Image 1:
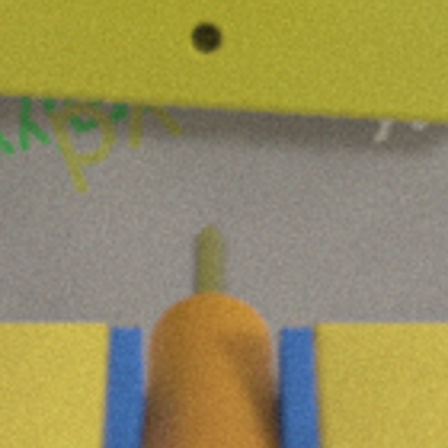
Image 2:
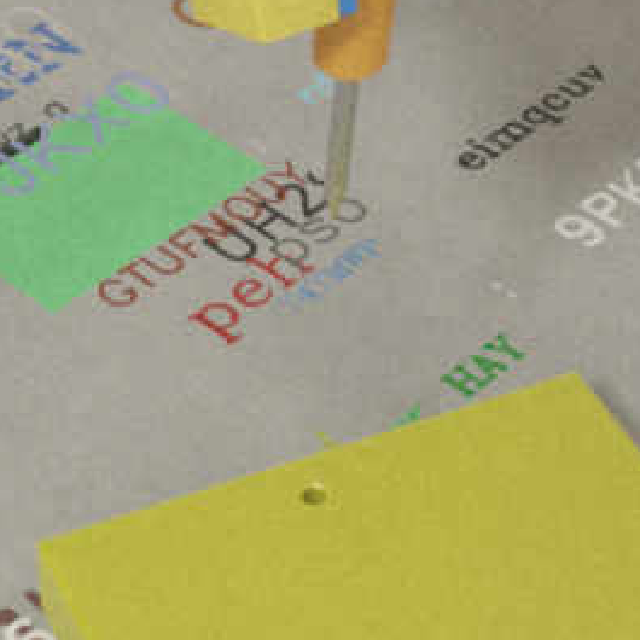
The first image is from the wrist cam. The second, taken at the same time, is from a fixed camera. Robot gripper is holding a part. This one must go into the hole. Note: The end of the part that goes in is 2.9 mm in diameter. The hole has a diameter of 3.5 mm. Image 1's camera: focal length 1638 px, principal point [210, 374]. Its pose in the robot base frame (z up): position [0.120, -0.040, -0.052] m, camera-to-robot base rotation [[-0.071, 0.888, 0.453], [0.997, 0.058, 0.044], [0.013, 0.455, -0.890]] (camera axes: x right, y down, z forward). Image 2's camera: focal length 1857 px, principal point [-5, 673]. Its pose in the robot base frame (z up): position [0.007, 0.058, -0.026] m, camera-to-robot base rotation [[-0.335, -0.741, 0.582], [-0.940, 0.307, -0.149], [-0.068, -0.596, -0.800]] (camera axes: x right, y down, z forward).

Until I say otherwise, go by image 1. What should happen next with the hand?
Shift the part 2.4 mm towards the camera. Then guide it straight in.
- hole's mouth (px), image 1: [205, 39]
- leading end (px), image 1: [210, 226]
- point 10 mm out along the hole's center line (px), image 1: [206, 65]
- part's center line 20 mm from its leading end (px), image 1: [210, 326]
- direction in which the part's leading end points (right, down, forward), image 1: [0.00, -0.46, 0.89]
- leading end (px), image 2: [332, 218]
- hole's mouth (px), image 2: [314, 494]
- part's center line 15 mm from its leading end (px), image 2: [343, 118]
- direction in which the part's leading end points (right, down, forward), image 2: [0.06, 0.60, 0.80]
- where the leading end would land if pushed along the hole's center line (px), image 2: [306, 483]
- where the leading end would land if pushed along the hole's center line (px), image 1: [205, 61]
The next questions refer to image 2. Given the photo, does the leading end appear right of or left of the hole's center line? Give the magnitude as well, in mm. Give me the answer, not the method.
1.3 mm left
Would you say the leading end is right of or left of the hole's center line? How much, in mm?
1.3 mm left
